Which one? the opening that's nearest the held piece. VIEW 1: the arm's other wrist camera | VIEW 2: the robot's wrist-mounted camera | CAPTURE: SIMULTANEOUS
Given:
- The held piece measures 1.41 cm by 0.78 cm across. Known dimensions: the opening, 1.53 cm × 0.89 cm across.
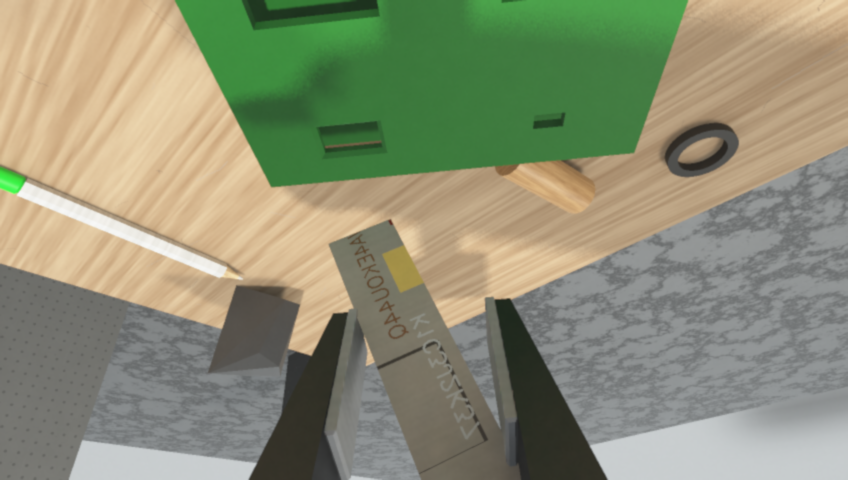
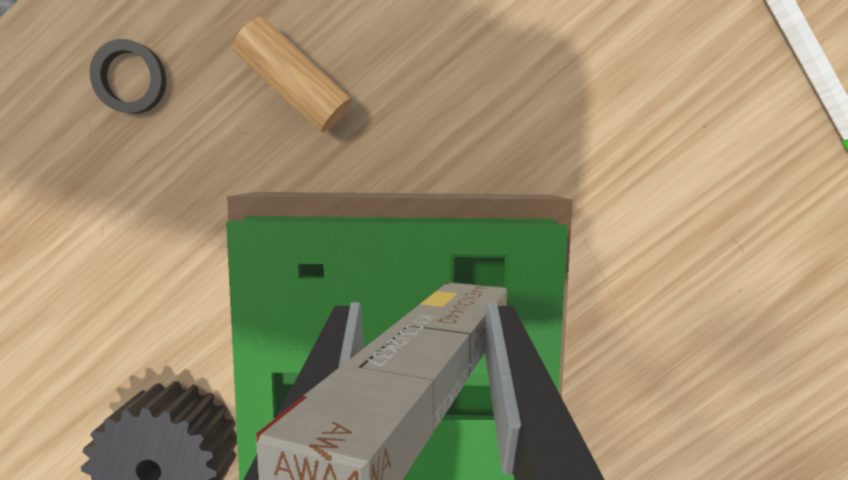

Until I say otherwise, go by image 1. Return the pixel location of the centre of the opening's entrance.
x=349, y=140

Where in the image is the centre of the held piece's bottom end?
x=362, y=240

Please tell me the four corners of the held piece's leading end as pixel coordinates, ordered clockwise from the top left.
x=330, y=242, x=387, y=219, x=392, y=238, x=338, y=260

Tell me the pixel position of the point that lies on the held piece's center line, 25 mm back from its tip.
x=405, y=334

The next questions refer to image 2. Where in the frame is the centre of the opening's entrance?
x=479, y=272

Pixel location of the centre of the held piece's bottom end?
x=476, y=300

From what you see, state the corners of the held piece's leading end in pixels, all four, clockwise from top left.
x=450, y=284, x=504, y=289, x=503, y=317, x=450, y=310

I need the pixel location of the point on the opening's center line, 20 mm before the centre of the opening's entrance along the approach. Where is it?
x=488, y=289

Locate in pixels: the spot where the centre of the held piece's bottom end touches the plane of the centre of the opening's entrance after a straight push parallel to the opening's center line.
x=465, y=271

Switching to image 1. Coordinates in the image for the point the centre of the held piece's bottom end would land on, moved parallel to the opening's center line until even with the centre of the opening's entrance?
x=366, y=139

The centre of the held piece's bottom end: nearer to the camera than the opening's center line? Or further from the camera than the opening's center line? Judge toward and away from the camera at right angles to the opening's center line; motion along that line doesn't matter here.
Nearer

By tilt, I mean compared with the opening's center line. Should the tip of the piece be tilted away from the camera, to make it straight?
No

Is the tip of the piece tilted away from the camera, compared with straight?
Yes

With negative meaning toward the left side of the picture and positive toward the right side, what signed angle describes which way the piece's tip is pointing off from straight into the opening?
-20°

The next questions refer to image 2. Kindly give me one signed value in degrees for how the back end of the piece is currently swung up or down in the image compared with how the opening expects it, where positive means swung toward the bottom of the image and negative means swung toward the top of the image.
+2°
